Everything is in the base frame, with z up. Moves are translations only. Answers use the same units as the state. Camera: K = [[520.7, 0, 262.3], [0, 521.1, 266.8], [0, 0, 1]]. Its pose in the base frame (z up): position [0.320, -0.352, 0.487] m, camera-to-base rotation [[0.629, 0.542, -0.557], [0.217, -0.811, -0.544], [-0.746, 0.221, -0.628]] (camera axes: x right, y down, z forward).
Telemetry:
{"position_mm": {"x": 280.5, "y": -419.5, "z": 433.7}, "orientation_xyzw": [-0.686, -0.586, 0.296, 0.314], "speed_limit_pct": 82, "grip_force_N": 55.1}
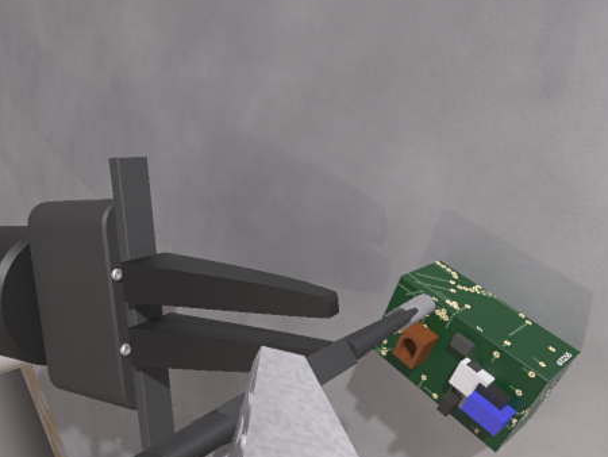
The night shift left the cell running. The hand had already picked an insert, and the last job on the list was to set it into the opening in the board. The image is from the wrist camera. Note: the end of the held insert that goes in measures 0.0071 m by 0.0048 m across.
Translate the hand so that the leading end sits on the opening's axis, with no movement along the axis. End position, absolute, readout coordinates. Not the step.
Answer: {"x": 272.8, "y": -451.3, "z": 433.7}
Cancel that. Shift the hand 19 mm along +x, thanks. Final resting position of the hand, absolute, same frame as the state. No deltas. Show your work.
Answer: Now at {"x": 280.5, "y": -419.5, "z": 433.7}
Move by {"x": 19.0, "y": 0.0, "z": 0.0}
x: 280.5 + 19.0 = 299.5
y: -419.5 + 0.0 = -419.5
z: 433.7 + 0.0 = 433.7
=> {"x": 299.5, "y": -419.5, "z": 433.7}
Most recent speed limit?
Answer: 82%
